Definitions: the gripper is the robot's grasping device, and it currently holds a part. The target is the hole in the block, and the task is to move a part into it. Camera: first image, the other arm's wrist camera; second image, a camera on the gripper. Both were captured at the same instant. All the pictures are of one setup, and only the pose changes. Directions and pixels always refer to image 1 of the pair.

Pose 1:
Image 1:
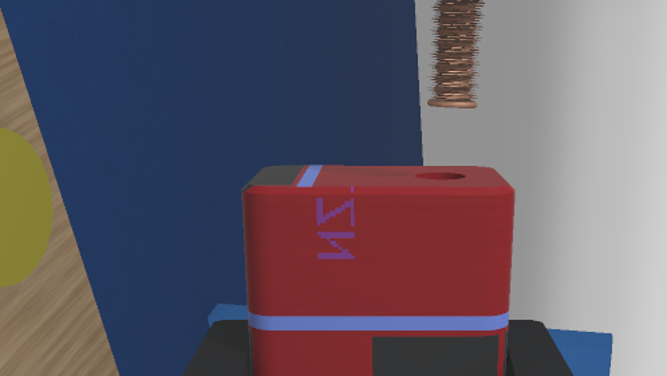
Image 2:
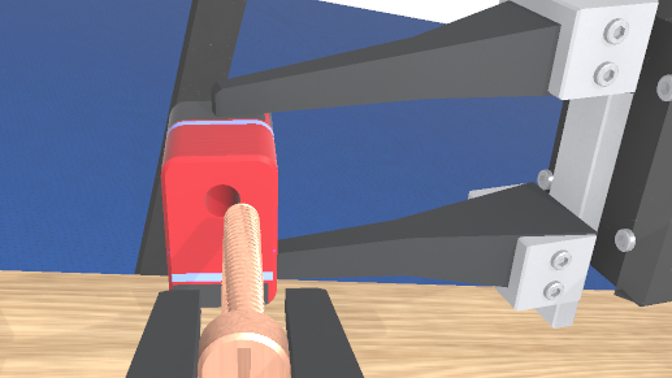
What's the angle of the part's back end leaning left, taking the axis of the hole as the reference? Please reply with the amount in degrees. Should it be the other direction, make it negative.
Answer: -2
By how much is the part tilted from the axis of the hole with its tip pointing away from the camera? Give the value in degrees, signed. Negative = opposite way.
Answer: -1
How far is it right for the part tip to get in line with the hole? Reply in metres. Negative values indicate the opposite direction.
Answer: -0.0012
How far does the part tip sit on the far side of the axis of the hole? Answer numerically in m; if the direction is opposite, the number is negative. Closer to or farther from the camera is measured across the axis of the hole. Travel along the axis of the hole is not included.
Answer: -0.0031
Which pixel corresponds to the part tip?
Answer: (452, 106)
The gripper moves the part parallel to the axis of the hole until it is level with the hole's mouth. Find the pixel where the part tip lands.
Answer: (450, 179)
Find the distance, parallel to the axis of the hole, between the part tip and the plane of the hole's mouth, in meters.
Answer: 0.0083 m

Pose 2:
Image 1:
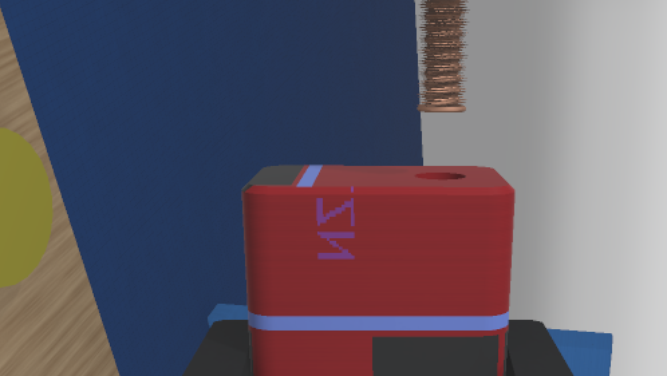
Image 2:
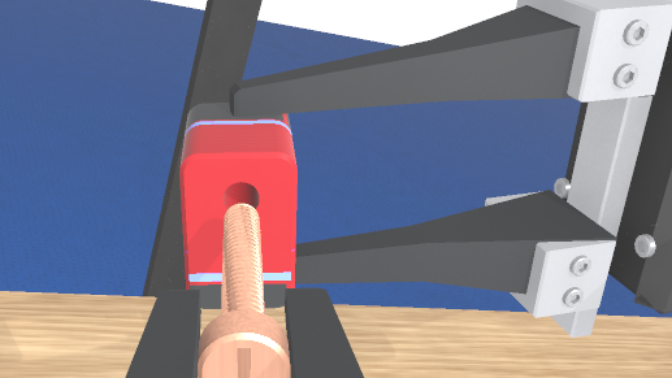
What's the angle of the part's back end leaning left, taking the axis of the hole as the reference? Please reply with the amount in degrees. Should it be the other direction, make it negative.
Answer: 0
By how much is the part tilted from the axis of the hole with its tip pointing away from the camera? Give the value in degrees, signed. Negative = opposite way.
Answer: 0
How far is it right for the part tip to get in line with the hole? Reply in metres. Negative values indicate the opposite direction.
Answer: 0.0000
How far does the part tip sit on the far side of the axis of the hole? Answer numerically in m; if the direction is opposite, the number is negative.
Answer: 0.0000
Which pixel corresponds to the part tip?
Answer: (441, 111)
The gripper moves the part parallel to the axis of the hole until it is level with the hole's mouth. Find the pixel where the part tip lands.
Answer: (440, 176)
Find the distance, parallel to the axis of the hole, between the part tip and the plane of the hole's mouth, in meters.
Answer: 0.0076 m

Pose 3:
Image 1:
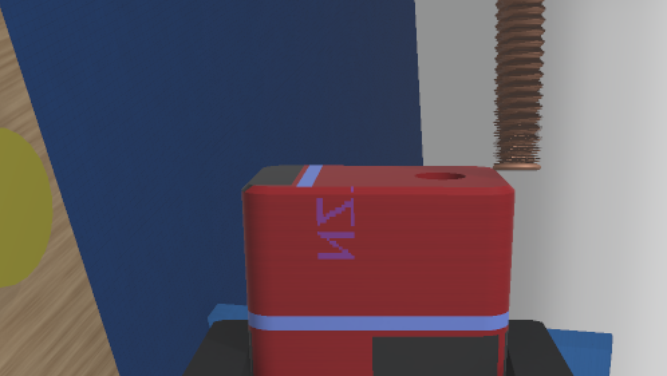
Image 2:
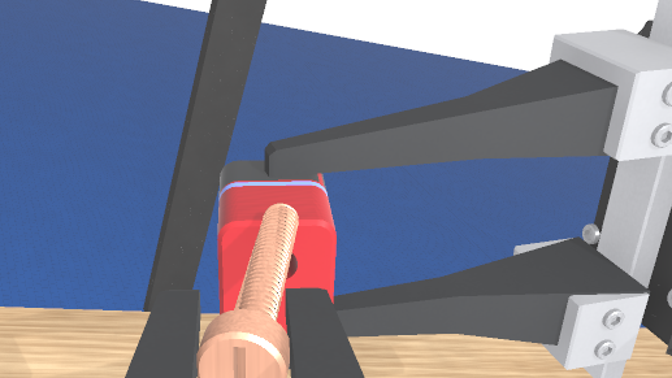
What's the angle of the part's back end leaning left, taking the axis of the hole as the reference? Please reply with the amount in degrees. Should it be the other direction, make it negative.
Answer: 1
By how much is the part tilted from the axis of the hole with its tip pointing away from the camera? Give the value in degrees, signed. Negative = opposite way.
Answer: -9
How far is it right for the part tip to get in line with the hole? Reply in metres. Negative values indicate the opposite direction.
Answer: -0.0092
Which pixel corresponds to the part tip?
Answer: (516, 170)
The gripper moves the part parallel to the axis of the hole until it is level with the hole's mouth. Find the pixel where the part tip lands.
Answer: (516, 176)
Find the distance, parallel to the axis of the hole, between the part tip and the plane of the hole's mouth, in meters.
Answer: 0.0008 m
